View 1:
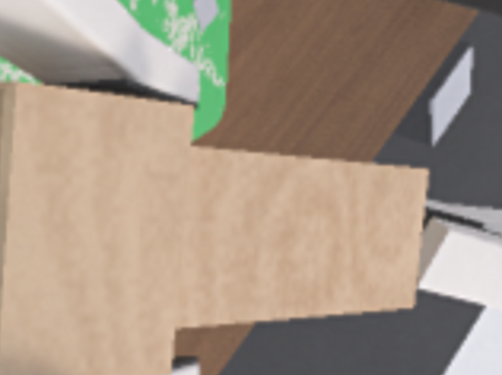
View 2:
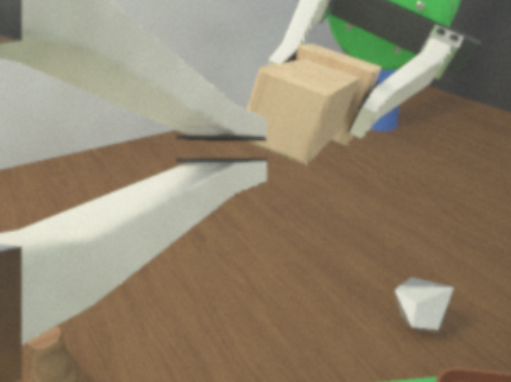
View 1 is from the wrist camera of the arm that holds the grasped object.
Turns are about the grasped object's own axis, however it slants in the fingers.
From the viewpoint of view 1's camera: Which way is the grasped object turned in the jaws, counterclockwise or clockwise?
clockwise
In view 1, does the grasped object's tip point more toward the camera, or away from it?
away
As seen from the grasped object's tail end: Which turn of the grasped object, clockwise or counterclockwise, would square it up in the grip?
counterclockwise
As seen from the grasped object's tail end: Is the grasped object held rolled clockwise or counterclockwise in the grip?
clockwise
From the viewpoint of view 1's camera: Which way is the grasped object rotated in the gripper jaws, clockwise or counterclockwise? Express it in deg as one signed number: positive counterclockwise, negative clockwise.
-7
